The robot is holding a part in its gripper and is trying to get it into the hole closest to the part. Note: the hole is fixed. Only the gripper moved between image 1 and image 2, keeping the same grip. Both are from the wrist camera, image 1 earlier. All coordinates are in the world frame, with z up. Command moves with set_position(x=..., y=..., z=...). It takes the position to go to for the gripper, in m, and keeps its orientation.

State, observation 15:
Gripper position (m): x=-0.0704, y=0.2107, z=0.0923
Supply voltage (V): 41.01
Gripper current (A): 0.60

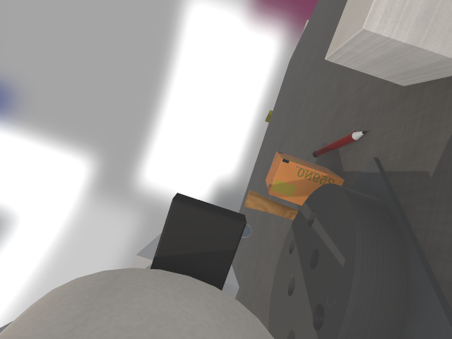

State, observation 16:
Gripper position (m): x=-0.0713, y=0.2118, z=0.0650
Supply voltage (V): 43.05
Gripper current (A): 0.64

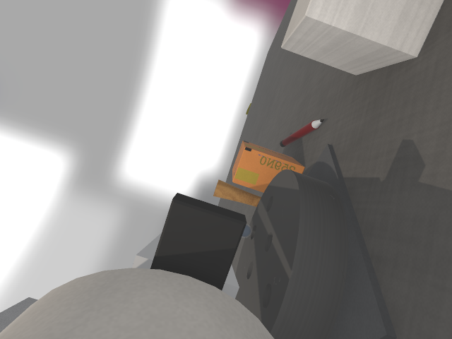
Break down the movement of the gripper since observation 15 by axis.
x=-0.0009, y=0.0011, z=-0.0273

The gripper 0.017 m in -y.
set_position(x=-0.0713, y=0.1948, z=0.0650)

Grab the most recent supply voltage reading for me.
43.05 V
